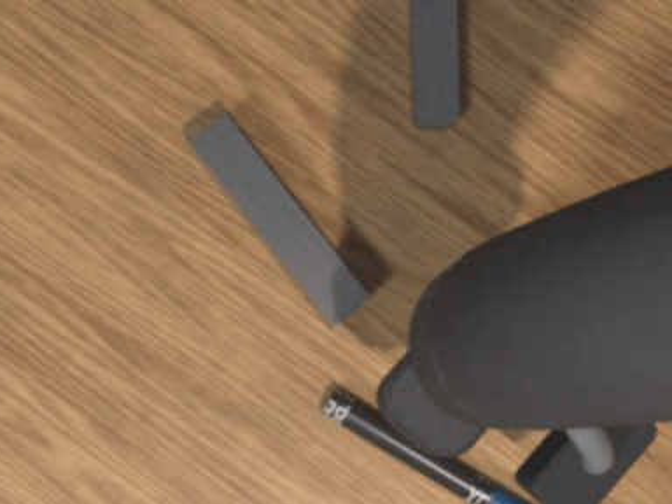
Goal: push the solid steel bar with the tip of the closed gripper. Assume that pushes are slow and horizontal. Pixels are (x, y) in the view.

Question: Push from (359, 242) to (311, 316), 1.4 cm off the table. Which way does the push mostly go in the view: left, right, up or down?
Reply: down

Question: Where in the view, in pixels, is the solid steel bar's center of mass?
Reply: (278, 222)

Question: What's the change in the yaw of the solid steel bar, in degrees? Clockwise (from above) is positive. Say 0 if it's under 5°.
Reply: 28
